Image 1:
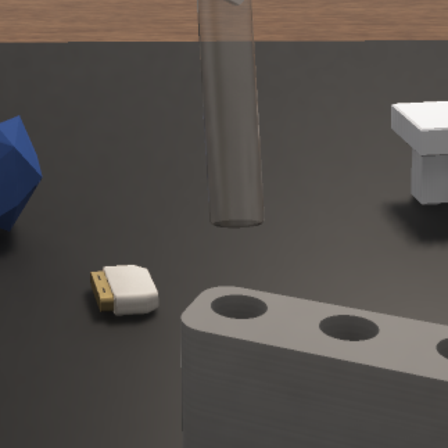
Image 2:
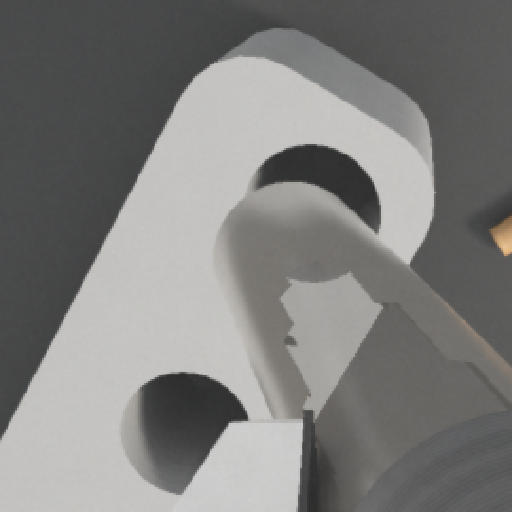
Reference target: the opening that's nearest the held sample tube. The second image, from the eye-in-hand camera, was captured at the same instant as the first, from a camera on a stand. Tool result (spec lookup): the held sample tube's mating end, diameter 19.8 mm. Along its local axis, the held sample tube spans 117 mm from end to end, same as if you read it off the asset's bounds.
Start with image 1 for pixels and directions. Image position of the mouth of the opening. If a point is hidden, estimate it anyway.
(239, 306)
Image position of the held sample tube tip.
(237, 223)
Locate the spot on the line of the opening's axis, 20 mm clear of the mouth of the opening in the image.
(238, 256)
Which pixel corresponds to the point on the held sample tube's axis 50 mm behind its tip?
(229, 87)
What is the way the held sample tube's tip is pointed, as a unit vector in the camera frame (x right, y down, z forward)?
[0.06, 1.00, -0.01]
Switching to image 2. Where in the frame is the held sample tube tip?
(289, 258)
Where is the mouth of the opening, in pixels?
(312, 214)
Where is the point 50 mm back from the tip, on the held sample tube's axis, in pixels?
(361, 363)
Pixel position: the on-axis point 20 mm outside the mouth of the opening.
(302, 242)
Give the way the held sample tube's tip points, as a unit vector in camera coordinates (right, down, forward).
[-0.22, -0.33, 0.92]
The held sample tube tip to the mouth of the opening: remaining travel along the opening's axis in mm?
33.1 mm
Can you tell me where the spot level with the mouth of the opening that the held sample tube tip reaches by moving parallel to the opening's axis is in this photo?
(308, 209)
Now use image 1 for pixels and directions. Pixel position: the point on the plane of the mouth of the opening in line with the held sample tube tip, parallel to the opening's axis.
(237, 307)
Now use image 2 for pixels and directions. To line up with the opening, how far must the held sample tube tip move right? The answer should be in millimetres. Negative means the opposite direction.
0.6
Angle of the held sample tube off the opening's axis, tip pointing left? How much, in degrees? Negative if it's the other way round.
12.6
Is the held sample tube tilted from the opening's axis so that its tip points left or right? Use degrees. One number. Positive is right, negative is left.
-12.6
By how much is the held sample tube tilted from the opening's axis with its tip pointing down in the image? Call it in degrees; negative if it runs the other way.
0.7
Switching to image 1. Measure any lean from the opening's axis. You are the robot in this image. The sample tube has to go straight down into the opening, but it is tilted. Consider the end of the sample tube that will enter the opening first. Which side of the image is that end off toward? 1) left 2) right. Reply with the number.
2
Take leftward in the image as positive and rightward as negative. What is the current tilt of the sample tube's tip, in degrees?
-3.2°
